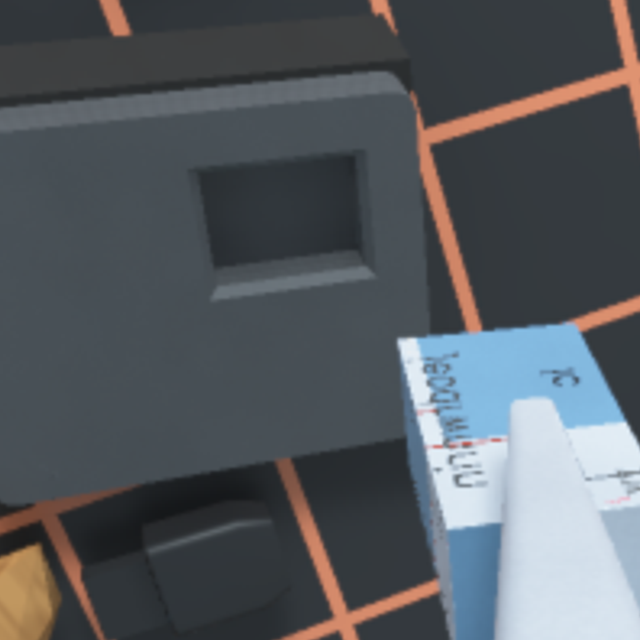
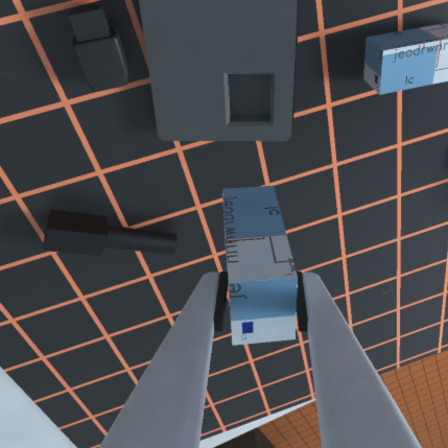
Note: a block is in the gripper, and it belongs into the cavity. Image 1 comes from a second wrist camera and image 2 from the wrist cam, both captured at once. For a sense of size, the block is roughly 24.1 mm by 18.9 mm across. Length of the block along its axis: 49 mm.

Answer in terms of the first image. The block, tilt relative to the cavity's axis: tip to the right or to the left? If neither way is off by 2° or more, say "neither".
Right

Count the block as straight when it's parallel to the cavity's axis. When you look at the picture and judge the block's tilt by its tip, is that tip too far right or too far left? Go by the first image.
The tip is too far right.

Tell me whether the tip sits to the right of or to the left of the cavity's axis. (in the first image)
Right

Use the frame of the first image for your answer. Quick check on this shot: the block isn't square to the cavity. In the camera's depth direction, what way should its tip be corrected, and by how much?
Toward the camera, 8.6°

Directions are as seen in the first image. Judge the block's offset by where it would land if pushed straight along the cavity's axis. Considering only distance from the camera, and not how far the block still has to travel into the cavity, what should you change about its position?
Move it closer to the camera

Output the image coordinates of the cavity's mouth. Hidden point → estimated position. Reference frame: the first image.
[286, 225]

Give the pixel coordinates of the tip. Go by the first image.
[491, 394]

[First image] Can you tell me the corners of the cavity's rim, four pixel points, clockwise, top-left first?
[199, 177], [357, 158], [367, 270], [217, 291]

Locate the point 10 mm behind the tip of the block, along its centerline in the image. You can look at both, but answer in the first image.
[502, 427]

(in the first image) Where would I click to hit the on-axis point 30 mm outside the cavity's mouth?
[324, 313]

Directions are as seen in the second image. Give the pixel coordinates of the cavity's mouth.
[249, 100]

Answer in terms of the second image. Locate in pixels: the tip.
[248, 214]

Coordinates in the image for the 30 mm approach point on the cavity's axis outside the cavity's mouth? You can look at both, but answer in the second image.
[248, 134]

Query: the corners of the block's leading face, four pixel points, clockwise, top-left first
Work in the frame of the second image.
[222, 188], [273, 185], [273, 238], [224, 241]

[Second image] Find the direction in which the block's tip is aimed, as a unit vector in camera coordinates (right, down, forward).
[-0.11, -0.44, 0.89]

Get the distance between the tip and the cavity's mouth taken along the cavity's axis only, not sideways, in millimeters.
60.2

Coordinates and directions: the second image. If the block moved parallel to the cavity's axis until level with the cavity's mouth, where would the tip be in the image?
[251, 131]

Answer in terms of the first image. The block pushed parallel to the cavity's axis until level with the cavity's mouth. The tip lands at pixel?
[388, 208]

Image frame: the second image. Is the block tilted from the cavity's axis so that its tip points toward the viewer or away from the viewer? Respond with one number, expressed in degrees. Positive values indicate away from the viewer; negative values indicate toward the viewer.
7.6

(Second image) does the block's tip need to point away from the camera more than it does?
no
